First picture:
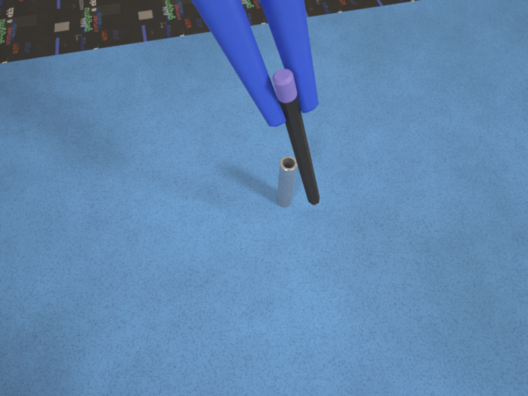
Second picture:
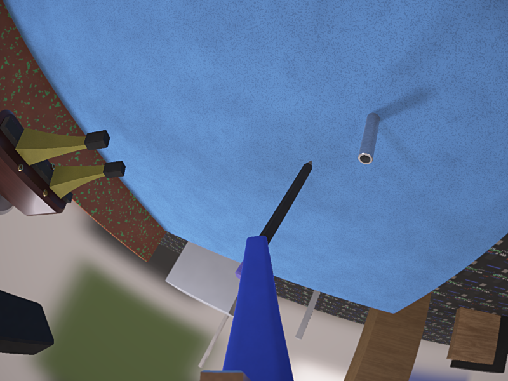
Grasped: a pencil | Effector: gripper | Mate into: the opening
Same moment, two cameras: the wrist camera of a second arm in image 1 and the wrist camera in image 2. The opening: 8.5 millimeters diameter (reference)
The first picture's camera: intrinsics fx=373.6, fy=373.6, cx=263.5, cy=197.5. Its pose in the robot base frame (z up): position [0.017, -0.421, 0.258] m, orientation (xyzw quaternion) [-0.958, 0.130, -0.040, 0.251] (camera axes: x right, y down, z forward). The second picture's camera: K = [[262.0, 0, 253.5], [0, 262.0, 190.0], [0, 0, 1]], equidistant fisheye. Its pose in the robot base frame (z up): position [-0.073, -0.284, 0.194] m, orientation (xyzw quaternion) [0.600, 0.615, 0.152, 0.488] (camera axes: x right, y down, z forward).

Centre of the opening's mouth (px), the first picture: [288, 163]
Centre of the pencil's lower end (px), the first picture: [315, 205]
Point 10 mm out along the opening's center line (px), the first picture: [289, 154]
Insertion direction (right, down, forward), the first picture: [-0.01, 0.49, 0.87]
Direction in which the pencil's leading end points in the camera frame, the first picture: [0.22, 0.41, 0.88]
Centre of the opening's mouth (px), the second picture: [365, 159]
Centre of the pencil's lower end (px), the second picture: [311, 160]
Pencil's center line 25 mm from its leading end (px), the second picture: [300, 179]
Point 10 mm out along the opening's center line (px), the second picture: [363, 168]
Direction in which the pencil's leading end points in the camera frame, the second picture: [0.46, -0.60, 0.65]
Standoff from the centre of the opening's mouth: 10.4 mm
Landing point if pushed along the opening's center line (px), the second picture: [315, 151]
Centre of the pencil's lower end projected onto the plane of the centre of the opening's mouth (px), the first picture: [313, 213]
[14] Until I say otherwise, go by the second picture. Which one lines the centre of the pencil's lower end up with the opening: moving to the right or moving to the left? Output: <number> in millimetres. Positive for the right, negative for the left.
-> 39.2
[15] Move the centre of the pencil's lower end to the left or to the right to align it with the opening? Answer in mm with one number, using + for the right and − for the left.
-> 39.2
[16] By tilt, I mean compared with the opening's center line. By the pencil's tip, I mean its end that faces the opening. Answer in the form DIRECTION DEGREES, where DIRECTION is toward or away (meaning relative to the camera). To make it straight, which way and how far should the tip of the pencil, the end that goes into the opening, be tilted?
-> toward 14
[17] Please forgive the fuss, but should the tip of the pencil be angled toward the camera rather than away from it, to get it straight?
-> Yes
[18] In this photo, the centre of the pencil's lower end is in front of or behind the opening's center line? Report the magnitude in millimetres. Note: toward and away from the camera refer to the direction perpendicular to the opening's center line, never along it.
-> Behind, 9.9 mm
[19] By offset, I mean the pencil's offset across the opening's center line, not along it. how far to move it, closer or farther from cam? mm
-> closer, 9.9 mm
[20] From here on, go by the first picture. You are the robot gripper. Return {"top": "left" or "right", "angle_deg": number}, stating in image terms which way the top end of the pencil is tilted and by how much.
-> {"top": "left", "angle_deg": 12}
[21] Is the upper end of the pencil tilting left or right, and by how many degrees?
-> Left, 12 degrees
